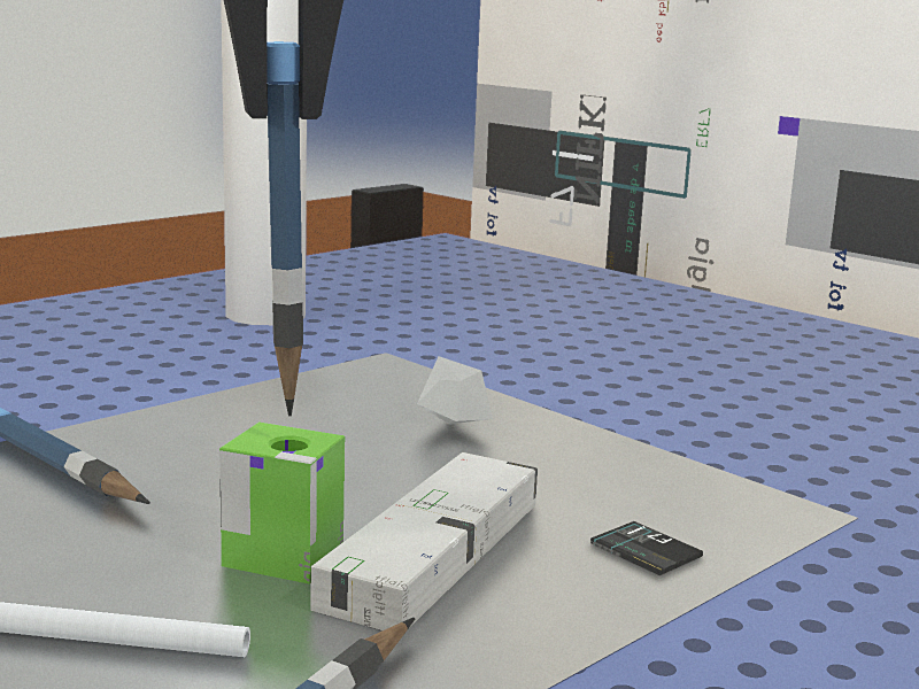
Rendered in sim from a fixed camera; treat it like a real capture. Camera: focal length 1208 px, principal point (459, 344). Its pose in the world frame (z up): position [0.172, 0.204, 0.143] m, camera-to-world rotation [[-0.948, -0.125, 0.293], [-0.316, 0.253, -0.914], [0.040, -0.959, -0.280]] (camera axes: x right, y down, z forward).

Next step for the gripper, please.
It's lined up and straight, so slide it straight in.
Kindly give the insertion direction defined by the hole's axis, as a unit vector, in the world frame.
[0.00, 0.00, -1.00]
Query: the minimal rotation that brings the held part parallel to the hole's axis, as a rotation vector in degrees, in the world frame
[2, -1, 0]
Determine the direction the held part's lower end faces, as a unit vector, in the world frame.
[-0.01, -0.03, -1.00]
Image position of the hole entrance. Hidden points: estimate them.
(289, 443)
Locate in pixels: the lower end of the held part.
(289, 415)
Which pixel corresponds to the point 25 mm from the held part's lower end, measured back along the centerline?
(288, 343)
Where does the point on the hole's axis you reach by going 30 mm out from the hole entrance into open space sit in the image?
(289, 356)
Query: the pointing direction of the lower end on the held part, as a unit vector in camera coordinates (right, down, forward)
[-0.02, 0.95, 0.30]
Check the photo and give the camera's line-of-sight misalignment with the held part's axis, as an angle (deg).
69
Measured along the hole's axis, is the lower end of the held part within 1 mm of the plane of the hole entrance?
No
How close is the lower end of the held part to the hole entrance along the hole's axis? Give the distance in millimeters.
9.7 mm
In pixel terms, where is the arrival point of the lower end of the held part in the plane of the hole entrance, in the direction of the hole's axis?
(289, 443)
